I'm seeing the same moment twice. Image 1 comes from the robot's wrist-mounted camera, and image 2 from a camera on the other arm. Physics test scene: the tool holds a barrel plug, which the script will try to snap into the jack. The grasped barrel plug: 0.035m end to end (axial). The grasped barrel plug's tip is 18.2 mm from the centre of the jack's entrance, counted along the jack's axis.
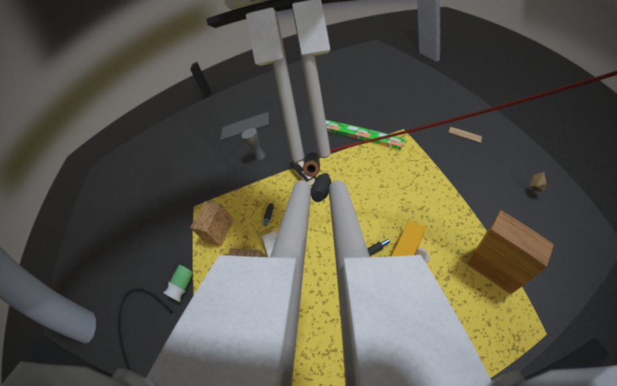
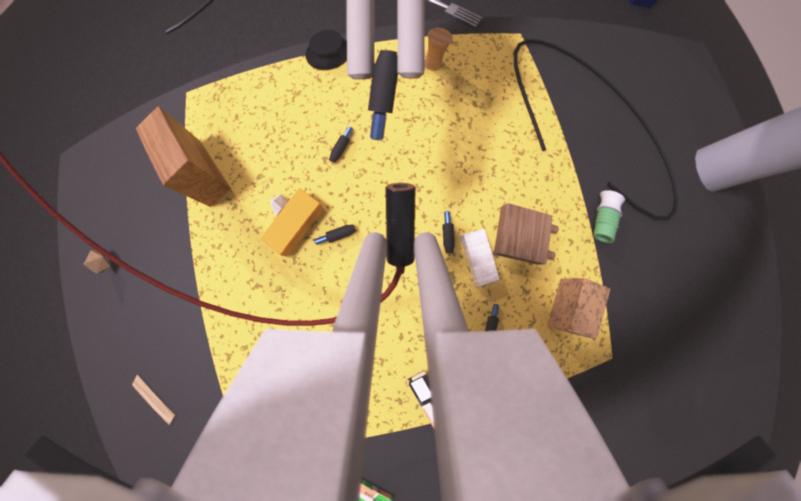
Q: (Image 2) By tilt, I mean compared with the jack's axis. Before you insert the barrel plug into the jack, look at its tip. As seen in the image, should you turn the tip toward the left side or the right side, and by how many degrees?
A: The right side, 8 degrees
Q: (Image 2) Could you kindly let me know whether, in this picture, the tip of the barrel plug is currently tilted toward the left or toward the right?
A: The tip is tilted toward the left.
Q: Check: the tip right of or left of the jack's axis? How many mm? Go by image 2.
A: 9.1 mm left
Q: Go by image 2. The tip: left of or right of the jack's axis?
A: left
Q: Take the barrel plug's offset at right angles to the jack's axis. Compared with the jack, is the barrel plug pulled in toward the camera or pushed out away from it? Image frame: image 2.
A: Pushed out
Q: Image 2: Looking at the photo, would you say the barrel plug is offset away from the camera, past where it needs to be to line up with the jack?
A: Yes
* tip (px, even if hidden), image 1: x=325, y=176
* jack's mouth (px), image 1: x=311, y=168
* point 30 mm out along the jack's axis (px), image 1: x=309, y=180
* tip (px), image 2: x=376, y=139
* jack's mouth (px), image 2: x=400, y=186
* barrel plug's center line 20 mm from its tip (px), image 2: x=383, y=88
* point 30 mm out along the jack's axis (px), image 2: x=400, y=109
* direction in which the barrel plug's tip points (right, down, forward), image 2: [-0.14, 0.89, 0.43]
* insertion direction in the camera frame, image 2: [0.00, 0.89, 0.45]
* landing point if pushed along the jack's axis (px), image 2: x=377, y=184
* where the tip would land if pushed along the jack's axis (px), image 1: x=324, y=169
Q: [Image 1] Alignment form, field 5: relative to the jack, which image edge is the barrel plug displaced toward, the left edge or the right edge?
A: Right edge
